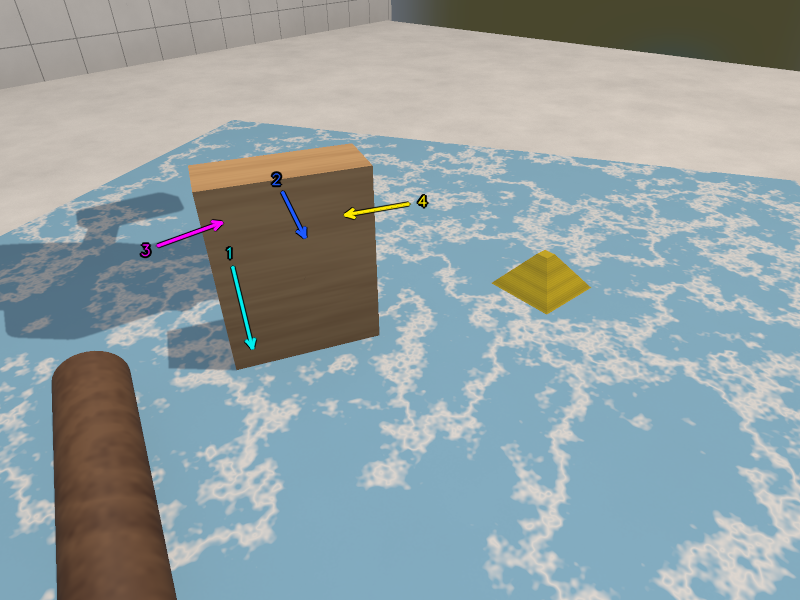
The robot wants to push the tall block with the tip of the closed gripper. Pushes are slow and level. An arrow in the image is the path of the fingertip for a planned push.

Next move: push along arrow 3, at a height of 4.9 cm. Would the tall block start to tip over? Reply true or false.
false

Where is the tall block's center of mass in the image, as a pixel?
(293, 258)
